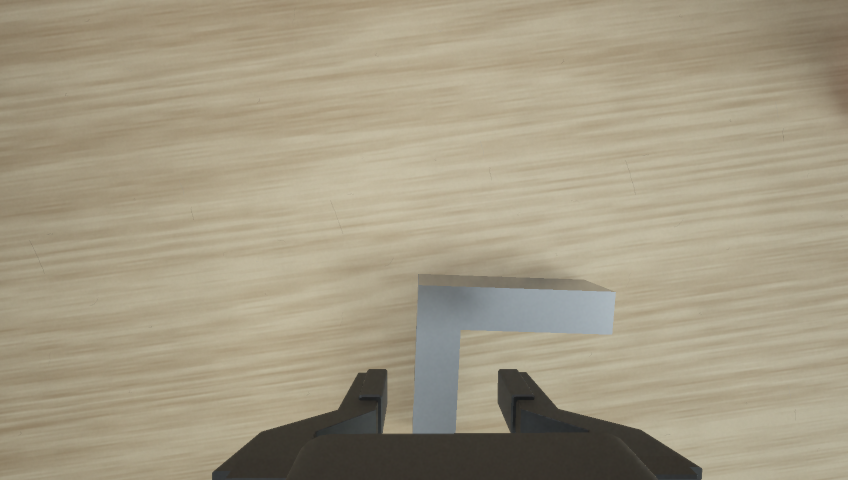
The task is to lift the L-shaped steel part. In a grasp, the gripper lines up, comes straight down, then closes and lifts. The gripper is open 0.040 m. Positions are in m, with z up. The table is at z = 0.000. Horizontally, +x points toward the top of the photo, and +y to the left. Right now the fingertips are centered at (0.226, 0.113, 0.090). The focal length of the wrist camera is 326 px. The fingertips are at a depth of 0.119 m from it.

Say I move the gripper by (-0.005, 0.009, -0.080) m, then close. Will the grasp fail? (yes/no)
yes
